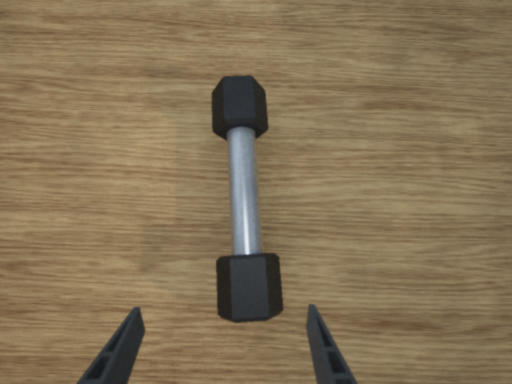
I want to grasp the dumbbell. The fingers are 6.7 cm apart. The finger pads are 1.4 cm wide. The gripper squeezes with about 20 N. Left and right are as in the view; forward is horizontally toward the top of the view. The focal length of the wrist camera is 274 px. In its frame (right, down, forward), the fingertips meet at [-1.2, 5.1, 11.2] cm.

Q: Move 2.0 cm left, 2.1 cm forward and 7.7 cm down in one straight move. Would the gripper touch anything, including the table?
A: Yes
